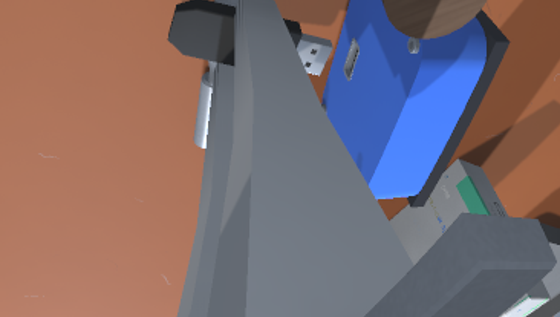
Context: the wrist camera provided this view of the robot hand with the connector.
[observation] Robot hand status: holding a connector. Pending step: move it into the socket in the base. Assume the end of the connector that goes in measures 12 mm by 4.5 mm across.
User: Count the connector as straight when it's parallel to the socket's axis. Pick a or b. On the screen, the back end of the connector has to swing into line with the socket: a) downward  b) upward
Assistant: a
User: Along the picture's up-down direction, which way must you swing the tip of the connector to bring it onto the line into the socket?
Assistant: Upward
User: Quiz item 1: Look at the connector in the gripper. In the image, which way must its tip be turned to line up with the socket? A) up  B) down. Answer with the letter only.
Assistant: A
